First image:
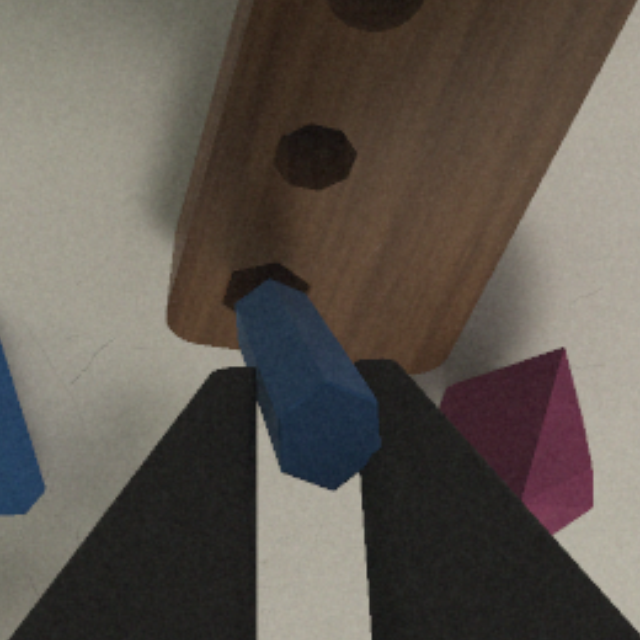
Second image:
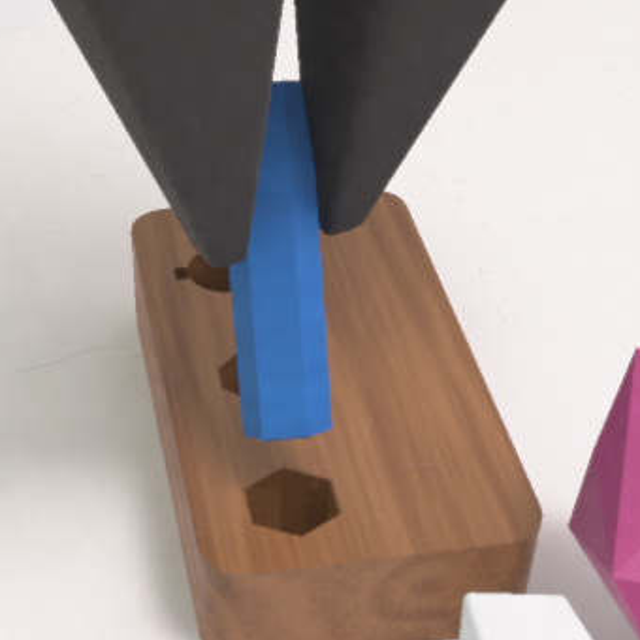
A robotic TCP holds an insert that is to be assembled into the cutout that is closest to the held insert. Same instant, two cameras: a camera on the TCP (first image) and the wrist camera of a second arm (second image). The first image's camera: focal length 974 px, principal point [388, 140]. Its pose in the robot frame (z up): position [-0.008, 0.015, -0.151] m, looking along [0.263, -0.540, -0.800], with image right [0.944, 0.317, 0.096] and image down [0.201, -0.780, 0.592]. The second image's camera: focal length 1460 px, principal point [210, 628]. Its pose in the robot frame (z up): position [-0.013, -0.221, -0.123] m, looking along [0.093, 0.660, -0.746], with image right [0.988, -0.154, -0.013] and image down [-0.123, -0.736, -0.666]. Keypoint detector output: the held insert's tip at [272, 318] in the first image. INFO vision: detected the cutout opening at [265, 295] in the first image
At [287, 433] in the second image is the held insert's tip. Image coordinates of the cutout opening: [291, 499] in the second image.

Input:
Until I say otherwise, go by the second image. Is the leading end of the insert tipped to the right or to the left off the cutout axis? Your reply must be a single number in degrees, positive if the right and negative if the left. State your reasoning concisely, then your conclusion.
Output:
Leading end at [287, 433]
30 mm back along its center line: [269, 188]
If it were straight, that would be at [294, 228]
The difference has a component of 28.4 px to the left
At about 8.58 px/mm, that's 28.4 / 8.58 = 3.3 mm
Its tail end leans asin(3.3 / 30) = 6° that way, so its leading end points to the right
So: 6

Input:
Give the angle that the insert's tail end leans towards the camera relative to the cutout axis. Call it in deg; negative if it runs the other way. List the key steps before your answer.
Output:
If it were straight, the insert would be seen about 49° from end-on
It's seen about 80° from end-on
Its tail end leans 80 - 49 = 31° further from the camera, so its leading end points nearer to the camera
So: -31

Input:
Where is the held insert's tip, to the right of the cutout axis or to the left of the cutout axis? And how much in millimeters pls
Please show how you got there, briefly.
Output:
Leading end at [287, 433], cutout at [291, 499]
Gap along the axis ≈ 8.0 mm
Pushed straight in, it lands at [286, 480]
Its miss has a component of 6.3 px to the left
Scale that way ≈ 7.67 px/mm
Offset = 6.3 / 7.67 = 0.8 mm
So: left, 0.8 mm

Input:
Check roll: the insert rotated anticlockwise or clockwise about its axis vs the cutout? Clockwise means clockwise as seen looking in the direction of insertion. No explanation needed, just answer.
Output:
anticlockwise

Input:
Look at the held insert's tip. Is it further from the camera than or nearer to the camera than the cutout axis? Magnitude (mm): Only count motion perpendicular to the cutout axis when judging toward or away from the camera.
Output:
further, 3.7 mm

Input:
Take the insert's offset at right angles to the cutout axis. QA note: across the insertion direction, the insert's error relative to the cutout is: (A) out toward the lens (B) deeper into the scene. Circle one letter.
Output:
B
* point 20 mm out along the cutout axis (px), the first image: [264, 406]
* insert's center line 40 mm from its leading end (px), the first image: [326, 429]
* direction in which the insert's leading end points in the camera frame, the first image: [-0.25, -0.10, 0.96]
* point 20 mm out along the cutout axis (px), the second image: [296, 377]
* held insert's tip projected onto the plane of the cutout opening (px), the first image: [272, 277]

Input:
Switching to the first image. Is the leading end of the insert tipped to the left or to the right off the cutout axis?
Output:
left

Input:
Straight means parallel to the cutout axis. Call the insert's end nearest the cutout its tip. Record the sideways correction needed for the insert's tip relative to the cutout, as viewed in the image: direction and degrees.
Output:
Right, 7°
